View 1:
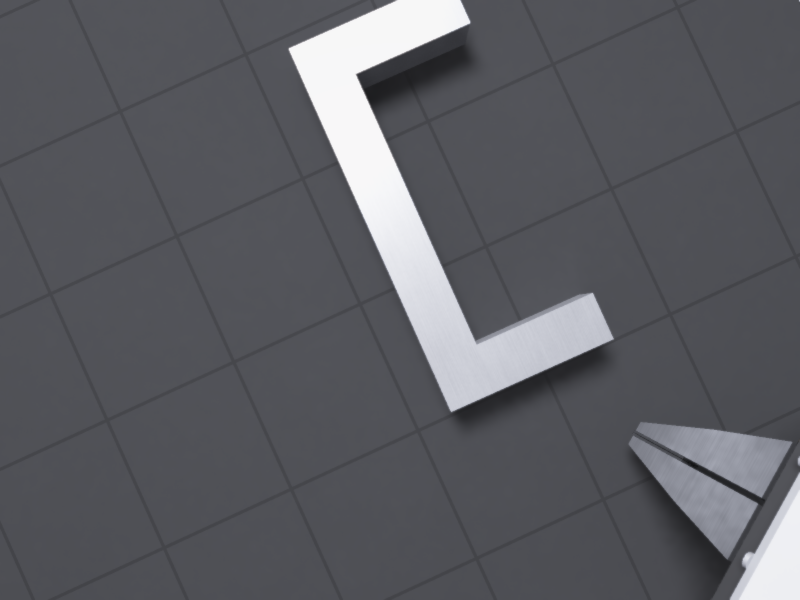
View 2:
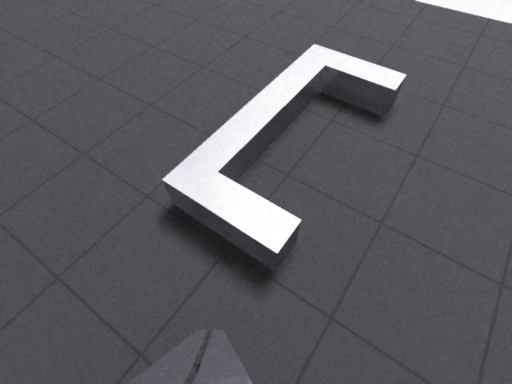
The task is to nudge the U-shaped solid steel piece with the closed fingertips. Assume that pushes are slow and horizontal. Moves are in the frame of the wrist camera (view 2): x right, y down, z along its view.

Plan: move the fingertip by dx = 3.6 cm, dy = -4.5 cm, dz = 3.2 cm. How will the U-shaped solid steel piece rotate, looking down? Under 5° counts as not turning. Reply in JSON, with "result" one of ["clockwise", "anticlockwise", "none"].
{"result": "anticlockwise"}
